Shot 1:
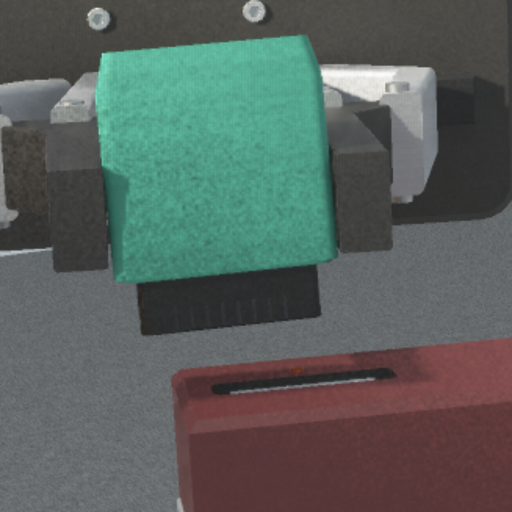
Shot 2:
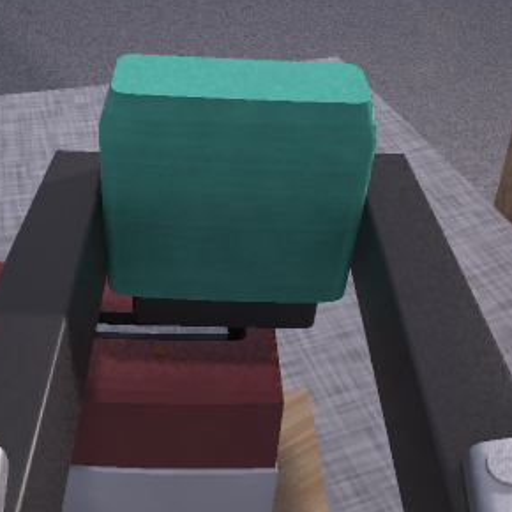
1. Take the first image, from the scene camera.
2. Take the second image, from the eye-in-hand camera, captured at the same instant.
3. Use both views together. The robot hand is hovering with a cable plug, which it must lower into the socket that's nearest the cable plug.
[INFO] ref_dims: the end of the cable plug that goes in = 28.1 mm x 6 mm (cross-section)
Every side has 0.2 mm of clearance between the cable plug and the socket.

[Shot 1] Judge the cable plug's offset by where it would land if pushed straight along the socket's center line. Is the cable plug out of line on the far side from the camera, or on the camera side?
On the far side from the camera, 4 mm.

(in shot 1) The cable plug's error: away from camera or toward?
Away from the camera.

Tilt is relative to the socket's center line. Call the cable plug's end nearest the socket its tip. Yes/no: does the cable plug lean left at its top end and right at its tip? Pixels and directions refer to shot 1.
yes

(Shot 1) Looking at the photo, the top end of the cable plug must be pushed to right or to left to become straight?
right

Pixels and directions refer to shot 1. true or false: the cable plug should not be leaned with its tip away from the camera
false

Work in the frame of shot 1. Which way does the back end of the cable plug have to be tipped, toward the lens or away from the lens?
Toward the lens
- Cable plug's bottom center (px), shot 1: [231, 323]
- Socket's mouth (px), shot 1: [303, 381]
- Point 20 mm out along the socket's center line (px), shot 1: [296, 254]
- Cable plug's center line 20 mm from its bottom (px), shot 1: [218, 196]
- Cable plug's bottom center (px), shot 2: [223, 313]
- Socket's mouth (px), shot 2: [161, 326]
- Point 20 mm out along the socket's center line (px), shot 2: [158, 238]
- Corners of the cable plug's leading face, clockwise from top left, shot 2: [135, 295], [311, 301], [314, 329], [132, 323]
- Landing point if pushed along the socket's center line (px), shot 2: [222, 349]
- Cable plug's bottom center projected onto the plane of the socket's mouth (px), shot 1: [234, 378]
